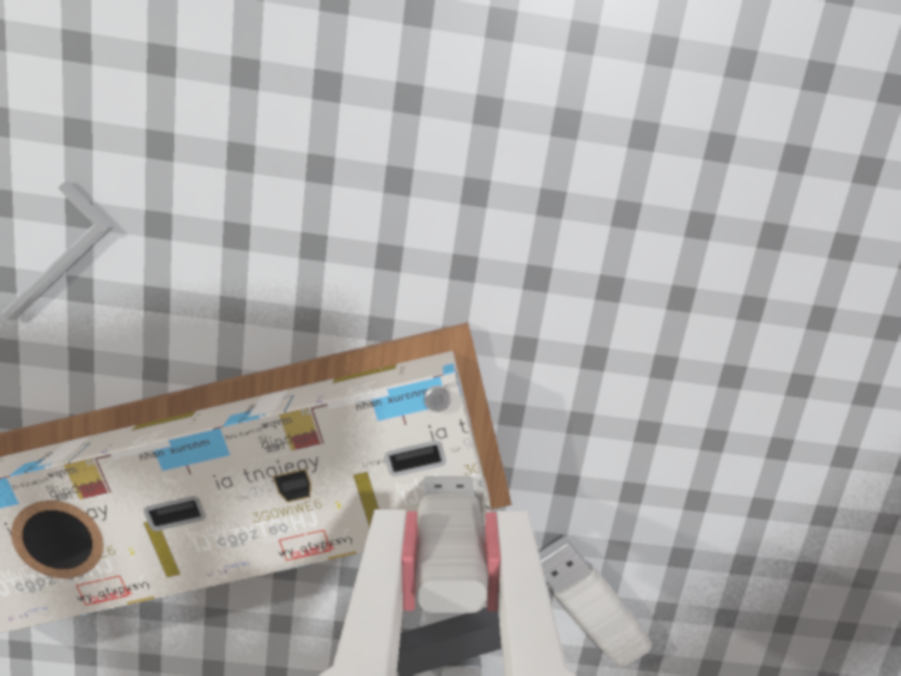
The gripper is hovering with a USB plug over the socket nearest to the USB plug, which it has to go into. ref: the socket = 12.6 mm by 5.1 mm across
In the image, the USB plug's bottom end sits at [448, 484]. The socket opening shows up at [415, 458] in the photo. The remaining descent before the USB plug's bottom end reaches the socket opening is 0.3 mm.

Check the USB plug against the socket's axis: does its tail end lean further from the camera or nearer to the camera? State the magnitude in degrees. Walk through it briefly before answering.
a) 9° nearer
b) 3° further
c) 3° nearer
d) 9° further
Tip at [448, 484]
30 mm back along its center line: [450, 550]
If it were straight, that would be at [451, 556]
The difference has a component of 5.9 px nearer to the camera
At about 4.16 px/mm, that's 5.9 / 4.16 = 1.4 mm
Its tail end leans asin(1.4 / 30) = 3° that way, so its tip points further from the camera
Answer: c
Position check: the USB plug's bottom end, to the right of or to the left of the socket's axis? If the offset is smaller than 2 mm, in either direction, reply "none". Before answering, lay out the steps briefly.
Tip at [448, 484], socket at [415, 458]
Gap along the axis ≈ 0.3 mm
Pushed straight in, it lands at [448, 483]
Its miss has a component of 33.4 px to the right
Scale that way ≈ 4.0 px/mm
Offset = 33.4 / 4.0 = 8.4 mm
Answer: right
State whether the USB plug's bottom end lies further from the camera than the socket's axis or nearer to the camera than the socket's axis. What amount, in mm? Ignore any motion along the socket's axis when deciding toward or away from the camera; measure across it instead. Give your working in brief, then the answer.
Tip at [448, 484], socket at [415, 458]
Gap along the axis ≈ 0.3 mm
Pushed straight in, it lands at [448, 483]
Its miss has a component of 24.8 px further from the camera
Scale that way ≈ 3.6 px/mm
Offset = 24.8 / 3.6 = 6.9 mm
Answer: 6.9 mm further
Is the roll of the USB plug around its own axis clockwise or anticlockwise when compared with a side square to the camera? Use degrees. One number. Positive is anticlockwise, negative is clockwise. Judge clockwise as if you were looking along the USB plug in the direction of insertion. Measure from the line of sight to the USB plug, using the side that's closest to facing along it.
-2
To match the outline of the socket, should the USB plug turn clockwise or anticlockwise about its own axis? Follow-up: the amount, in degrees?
14° anticlockwise
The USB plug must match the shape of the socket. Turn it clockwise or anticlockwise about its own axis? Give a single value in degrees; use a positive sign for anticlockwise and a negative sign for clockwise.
14
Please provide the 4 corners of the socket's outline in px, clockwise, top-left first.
[388, 455], [437, 443], [442, 462], [393, 473]
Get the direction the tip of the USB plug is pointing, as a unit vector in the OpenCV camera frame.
[-0.02, -0.24, 0.97]
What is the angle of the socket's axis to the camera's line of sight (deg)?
27
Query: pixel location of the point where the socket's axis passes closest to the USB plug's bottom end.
[415, 459]
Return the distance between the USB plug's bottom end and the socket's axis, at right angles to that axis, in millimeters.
10.8
